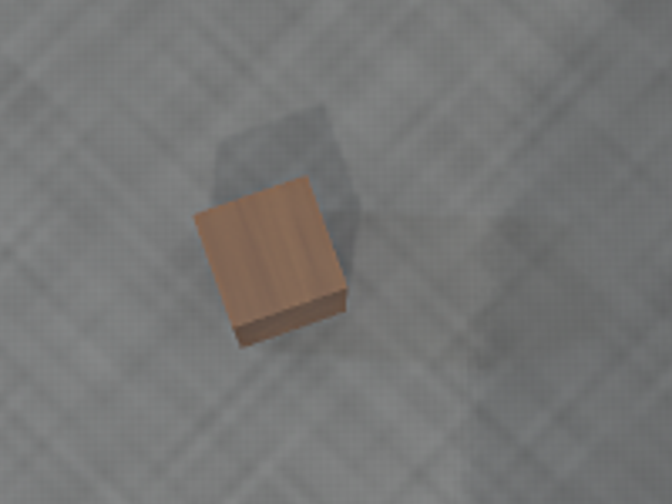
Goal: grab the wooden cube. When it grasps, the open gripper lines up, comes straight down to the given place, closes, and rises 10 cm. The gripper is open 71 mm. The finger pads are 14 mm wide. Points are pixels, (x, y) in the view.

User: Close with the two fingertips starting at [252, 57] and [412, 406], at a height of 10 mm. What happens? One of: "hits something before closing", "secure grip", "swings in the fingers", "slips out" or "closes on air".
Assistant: secure grip
